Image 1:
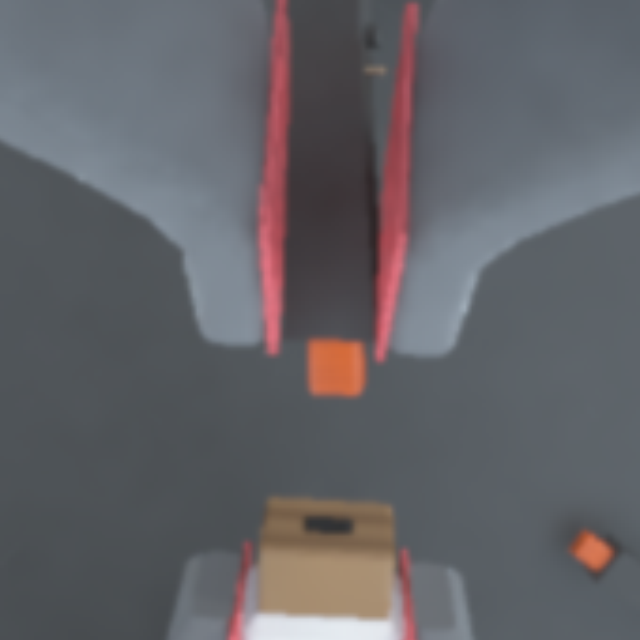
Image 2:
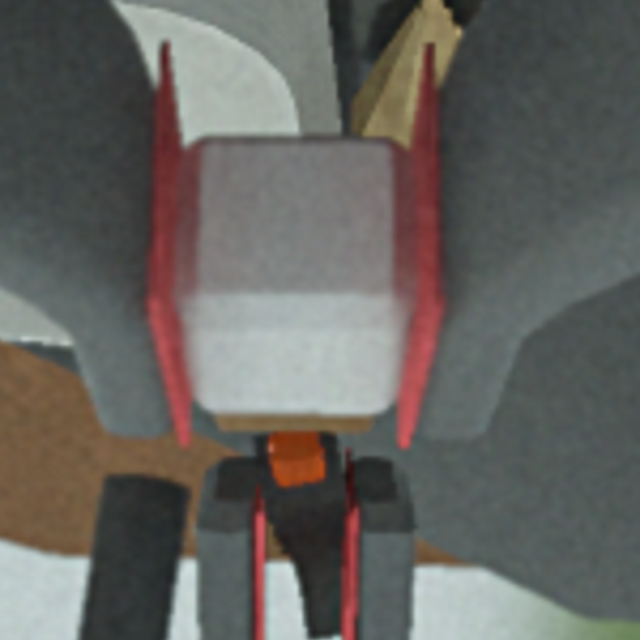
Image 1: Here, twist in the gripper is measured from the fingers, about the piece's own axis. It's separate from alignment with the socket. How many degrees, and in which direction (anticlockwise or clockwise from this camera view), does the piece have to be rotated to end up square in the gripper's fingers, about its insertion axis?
8°, anticlockwise
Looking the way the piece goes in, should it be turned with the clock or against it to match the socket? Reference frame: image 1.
Against it
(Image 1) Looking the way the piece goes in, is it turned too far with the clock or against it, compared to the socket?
With it
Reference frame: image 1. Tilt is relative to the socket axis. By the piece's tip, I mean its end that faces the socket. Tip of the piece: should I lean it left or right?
Left.
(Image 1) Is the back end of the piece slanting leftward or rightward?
It slants leftward.
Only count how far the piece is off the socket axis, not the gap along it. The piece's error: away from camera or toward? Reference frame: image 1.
Toward the camera.
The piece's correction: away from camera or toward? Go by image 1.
Away from the camera.
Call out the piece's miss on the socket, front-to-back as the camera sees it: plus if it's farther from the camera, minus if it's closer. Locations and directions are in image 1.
-1 mm
